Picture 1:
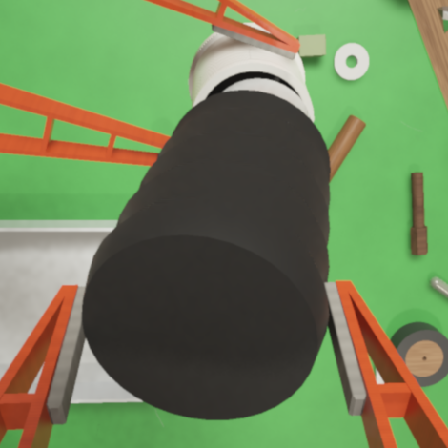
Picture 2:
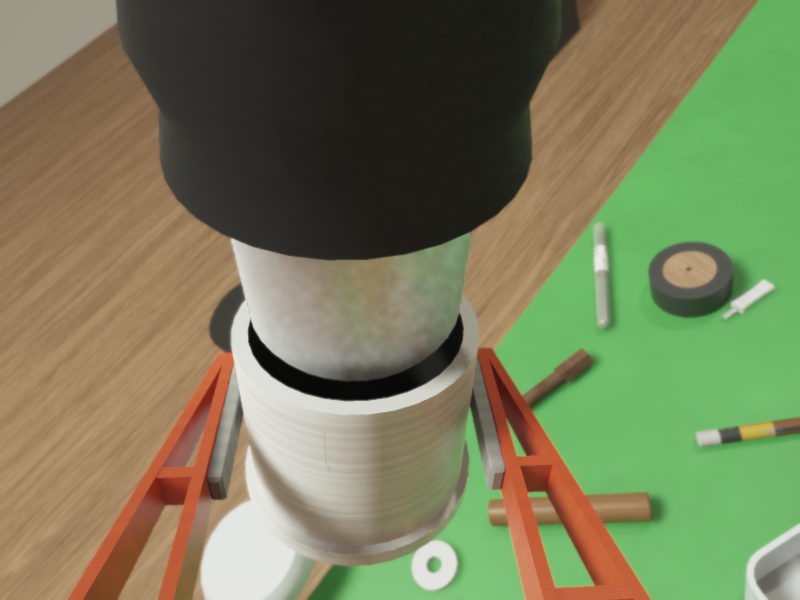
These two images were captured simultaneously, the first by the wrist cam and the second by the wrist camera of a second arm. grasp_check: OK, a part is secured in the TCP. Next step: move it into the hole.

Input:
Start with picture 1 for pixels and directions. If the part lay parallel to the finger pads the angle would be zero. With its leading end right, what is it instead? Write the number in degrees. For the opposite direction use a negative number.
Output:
10.6
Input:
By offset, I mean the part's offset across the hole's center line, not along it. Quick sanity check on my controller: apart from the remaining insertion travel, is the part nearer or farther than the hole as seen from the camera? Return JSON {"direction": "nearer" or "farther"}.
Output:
{"direction": "farther"}
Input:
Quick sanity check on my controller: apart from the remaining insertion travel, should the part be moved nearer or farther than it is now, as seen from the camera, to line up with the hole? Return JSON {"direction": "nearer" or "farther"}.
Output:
{"direction": "nearer"}
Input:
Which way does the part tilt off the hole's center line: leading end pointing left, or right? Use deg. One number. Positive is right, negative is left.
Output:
9.6
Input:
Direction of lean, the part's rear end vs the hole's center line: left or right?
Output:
left
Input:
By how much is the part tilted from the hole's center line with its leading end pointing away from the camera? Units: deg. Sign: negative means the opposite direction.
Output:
6.4
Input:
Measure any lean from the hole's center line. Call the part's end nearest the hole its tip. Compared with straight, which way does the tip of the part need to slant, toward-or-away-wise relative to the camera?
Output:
Toward the camera
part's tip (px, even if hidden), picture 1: (259, 129)
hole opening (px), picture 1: (252, 123)
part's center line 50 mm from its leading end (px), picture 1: (236, 208)
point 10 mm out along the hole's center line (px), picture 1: (254, 138)
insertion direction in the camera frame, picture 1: [-0.06, -0.59, 0.80]
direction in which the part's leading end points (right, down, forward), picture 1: [0.12, -0.52, 0.85]
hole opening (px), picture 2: (356, 323)
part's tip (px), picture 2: (355, 298)
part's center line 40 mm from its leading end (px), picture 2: (345, 44)
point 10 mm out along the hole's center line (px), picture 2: (355, 269)
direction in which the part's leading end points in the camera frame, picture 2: [-0.03, 0.66, 0.75]
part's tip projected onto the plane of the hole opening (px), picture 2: (356, 314)
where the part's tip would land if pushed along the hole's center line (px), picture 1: (258, 125)
